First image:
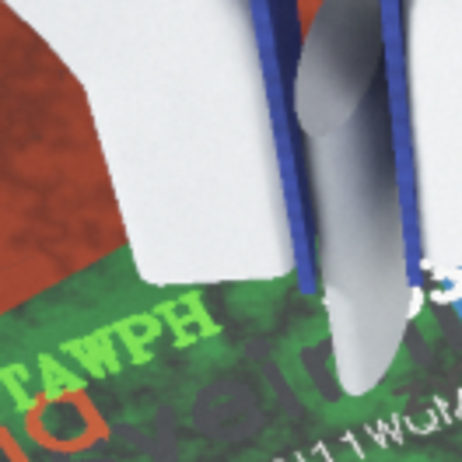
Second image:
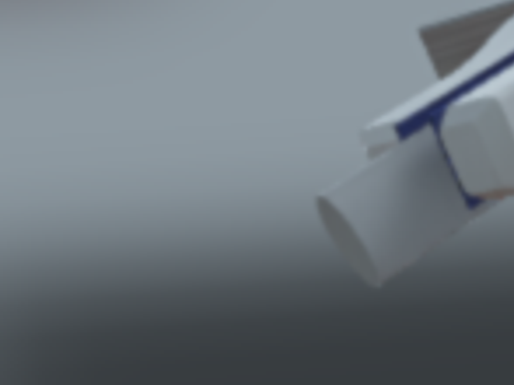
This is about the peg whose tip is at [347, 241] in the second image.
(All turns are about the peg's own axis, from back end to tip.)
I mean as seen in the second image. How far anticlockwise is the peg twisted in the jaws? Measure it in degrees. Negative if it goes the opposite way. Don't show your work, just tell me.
15

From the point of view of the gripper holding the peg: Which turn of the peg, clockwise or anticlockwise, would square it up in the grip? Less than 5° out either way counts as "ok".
Anticlockwise

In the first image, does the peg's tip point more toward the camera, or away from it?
Away

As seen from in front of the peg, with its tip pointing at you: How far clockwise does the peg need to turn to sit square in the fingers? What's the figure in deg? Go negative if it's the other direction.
15
